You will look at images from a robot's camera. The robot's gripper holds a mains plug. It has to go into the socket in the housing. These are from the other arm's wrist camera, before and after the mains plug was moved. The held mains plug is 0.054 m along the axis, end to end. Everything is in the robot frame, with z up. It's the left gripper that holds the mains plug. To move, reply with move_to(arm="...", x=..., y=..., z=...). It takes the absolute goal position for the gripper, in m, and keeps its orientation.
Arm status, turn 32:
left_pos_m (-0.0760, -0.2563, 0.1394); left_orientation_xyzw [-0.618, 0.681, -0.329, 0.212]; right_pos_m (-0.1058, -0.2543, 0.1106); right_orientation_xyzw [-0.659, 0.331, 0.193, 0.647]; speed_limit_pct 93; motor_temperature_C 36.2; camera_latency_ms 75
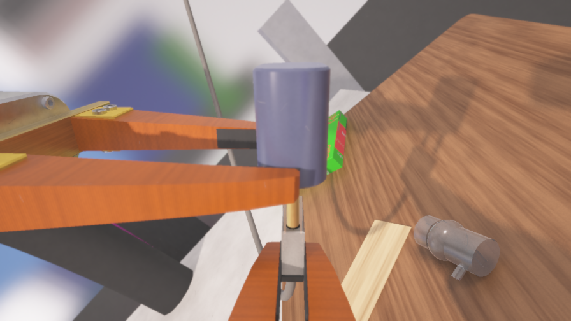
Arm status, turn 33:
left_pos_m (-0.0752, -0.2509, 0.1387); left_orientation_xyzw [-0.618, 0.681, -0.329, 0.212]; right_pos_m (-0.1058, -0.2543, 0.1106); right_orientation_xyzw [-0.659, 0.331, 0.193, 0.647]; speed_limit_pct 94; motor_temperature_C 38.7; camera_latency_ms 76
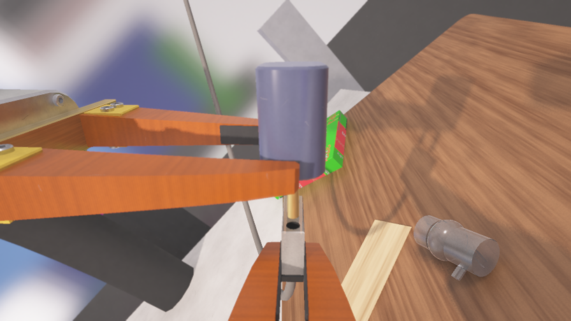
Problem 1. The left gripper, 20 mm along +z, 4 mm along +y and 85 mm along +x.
move_to(arm="left", x=0.0098, y=-0.2469, z=0.1587)
